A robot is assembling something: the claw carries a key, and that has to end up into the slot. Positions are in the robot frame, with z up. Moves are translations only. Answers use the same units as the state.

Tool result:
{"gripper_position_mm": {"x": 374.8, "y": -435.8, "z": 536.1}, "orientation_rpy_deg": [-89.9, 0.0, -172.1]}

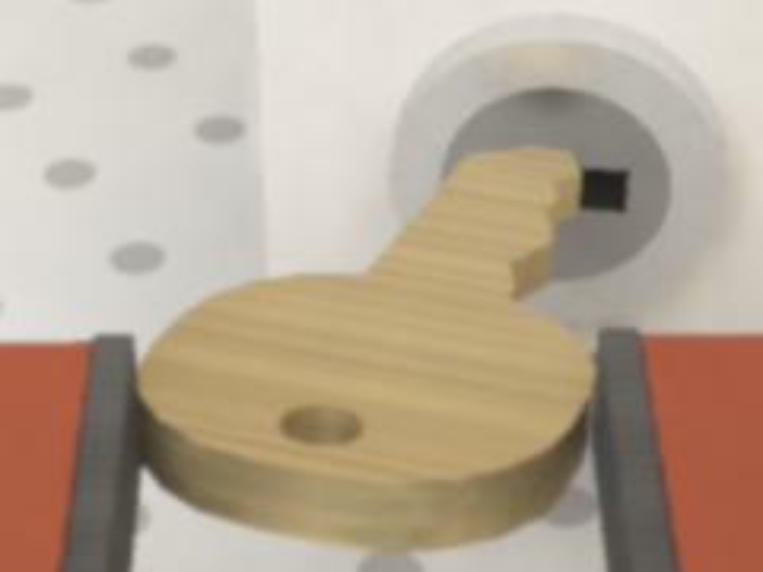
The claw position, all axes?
{"x": 374.8, "y": -435.8, "z": 536.1}
